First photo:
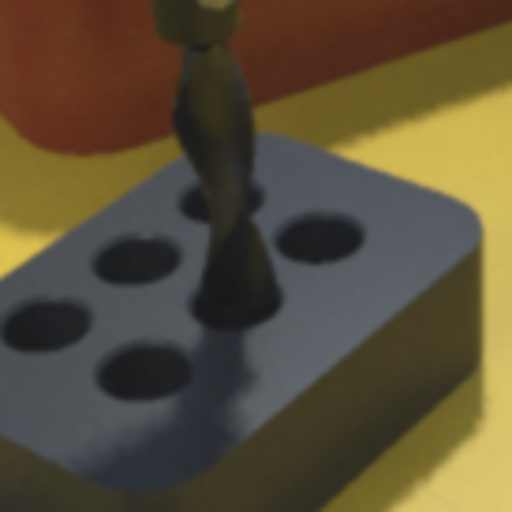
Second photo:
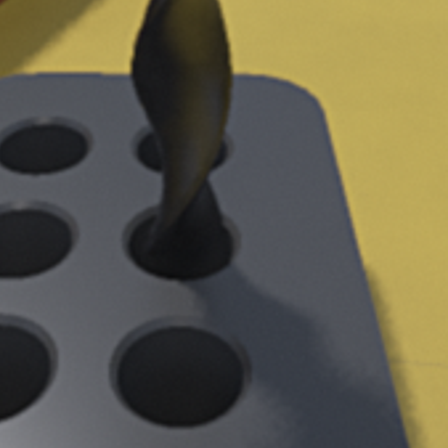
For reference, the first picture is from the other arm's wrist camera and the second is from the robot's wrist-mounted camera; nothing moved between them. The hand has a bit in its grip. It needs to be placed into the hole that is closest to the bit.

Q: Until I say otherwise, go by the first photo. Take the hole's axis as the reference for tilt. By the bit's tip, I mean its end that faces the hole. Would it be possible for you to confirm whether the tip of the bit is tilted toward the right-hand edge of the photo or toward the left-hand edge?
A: It is tilted toward the right-hand edge.

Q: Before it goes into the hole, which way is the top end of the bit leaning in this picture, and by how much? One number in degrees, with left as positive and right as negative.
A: 2°

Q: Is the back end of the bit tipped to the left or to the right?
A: left

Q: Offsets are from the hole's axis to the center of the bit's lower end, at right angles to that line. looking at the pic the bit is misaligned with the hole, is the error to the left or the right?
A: to the right

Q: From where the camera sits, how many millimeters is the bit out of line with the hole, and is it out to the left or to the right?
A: 0.7 mm, to the right

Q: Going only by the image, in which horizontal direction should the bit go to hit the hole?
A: Leftward
